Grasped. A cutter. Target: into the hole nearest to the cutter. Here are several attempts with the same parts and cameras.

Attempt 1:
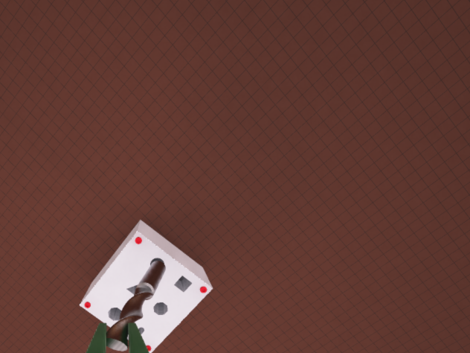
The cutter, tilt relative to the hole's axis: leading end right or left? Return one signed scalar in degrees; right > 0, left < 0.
+11
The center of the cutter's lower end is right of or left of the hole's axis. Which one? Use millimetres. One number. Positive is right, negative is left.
+0.7
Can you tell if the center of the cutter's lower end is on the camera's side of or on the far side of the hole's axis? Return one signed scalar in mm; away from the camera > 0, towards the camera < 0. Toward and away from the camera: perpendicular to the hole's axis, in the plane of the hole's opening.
-5.7
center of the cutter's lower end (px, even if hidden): x=158, y=267
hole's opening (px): x=157, y=264
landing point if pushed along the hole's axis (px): x=157, y=257

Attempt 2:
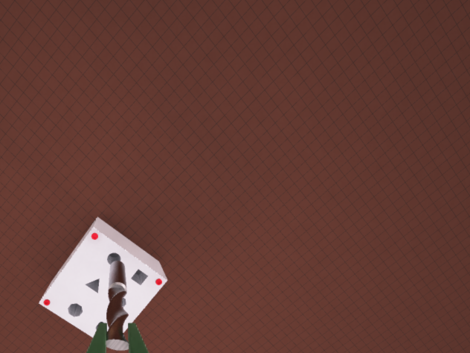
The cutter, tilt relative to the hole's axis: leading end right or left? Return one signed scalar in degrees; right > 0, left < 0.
0
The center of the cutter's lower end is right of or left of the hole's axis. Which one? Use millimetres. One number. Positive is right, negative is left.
+2.9
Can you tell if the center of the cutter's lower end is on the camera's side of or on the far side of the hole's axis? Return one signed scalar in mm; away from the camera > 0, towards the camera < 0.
-2.3
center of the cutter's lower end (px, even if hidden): x=117, y=267
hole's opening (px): x=114, y=259
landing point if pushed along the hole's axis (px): x=117, y=256

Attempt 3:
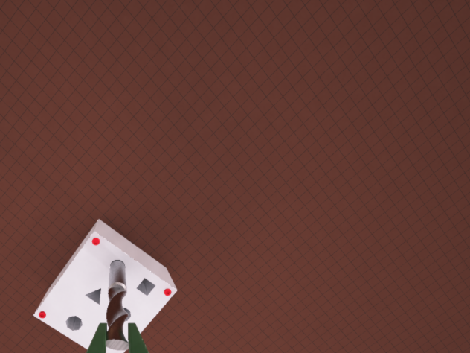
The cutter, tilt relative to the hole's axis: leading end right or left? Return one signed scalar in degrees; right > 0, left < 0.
0
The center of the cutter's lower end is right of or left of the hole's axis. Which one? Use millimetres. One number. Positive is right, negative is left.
0.0
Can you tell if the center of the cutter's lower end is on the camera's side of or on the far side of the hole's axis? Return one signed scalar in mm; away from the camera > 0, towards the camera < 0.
0.0
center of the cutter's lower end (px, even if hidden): x=117, y=267
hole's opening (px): x=117, y=267
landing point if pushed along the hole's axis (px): x=117, y=267

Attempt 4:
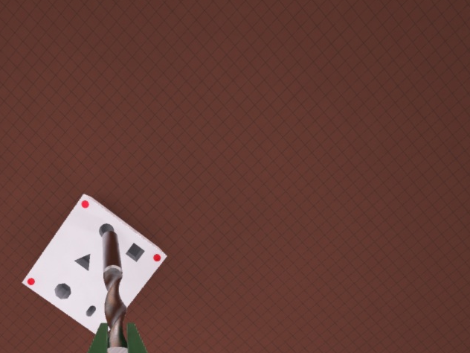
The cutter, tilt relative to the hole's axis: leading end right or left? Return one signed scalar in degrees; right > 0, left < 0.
-4
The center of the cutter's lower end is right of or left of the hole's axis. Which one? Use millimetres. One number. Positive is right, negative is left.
+3.3
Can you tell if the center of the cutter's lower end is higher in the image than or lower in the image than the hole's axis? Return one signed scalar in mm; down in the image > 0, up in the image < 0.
+3.4
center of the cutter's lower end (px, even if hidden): x=110, y=237
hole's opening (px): x=106, y=231
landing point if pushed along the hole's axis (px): x=110, y=235

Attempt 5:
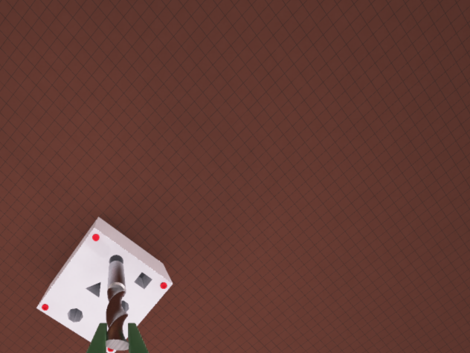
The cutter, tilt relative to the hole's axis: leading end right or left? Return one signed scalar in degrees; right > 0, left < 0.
0
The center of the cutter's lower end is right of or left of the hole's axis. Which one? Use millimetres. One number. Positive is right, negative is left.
0.0
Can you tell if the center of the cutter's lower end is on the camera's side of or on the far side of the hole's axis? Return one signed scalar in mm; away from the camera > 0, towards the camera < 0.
-0.1
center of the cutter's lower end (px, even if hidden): x=116, y=267
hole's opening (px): x=116, y=261
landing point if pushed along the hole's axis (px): x=116, y=261

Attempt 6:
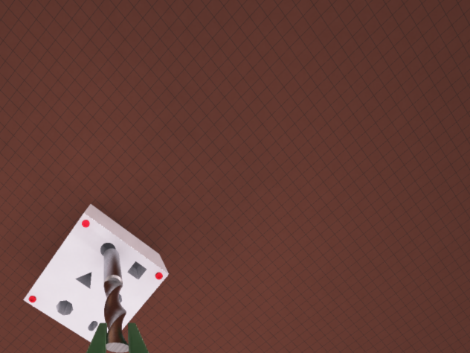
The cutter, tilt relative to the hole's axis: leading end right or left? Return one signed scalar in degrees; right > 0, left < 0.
-3
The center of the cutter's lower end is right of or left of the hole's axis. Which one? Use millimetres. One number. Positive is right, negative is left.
+2.8
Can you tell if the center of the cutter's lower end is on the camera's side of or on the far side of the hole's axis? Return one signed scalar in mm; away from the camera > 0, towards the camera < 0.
+2.7
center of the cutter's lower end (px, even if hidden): x=111, y=254
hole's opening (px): x=108, y=250
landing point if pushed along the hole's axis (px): x=111, y=254
